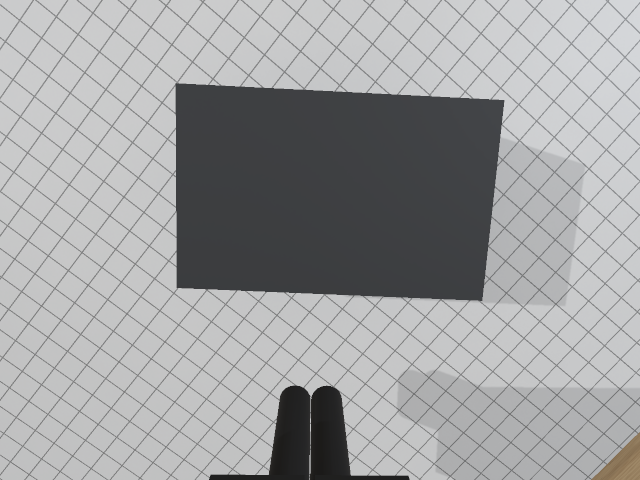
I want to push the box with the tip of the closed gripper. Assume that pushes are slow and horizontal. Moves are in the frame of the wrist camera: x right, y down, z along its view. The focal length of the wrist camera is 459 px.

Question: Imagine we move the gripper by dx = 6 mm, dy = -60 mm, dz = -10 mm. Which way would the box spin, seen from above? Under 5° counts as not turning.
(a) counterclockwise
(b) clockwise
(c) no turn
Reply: c

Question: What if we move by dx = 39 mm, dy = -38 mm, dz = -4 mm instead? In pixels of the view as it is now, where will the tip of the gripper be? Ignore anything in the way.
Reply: (444, 290)

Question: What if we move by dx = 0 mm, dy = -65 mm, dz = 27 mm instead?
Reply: (312, 204)

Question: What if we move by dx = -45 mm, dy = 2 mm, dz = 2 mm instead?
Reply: (164, 419)

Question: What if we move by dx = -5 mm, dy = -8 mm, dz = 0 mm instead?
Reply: (293, 387)
